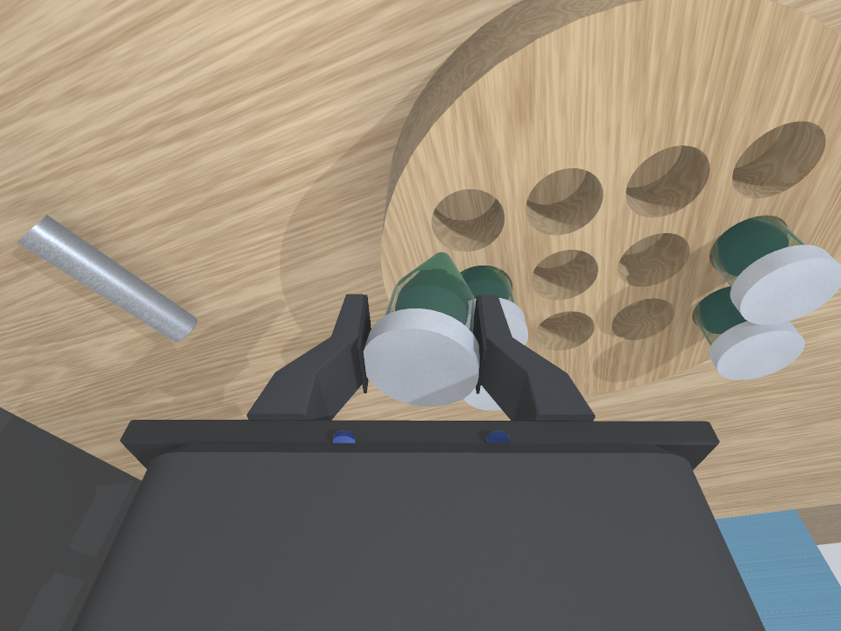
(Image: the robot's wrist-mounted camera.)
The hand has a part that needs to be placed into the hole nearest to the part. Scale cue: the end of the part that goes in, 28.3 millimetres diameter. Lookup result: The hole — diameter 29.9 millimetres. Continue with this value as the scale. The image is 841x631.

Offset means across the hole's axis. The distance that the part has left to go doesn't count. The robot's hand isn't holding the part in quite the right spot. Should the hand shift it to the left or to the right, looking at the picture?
It should shift it to the right.
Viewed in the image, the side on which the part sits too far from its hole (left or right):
Left
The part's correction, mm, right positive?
11.4 mm
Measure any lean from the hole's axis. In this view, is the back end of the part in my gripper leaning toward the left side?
Yes
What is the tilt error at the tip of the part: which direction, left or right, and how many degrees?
Right, 8°
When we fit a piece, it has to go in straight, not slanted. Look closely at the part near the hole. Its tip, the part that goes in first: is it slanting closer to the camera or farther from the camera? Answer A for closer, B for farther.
B
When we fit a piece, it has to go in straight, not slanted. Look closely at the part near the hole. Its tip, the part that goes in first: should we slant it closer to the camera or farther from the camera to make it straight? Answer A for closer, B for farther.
A
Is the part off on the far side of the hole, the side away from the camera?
Yes
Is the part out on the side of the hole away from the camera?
Yes
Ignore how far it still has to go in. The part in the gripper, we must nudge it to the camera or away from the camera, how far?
To the camera, 1.5 mm.
